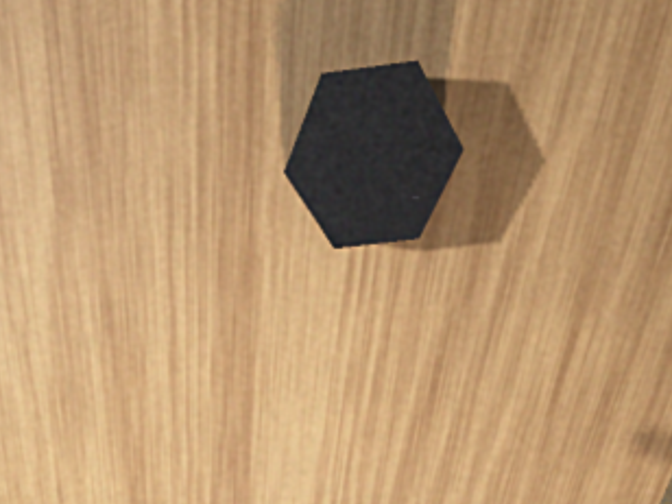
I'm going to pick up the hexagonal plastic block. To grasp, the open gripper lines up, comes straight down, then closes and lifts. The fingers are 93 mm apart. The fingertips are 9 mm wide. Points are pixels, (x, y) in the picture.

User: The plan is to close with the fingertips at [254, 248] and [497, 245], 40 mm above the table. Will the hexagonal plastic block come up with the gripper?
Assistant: No
